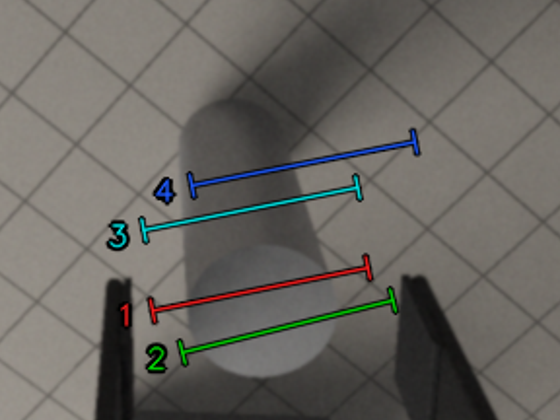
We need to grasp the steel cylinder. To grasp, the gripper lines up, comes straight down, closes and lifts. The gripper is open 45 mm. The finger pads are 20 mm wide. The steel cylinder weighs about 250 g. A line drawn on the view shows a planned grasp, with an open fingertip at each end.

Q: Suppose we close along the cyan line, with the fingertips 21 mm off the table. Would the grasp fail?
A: No.
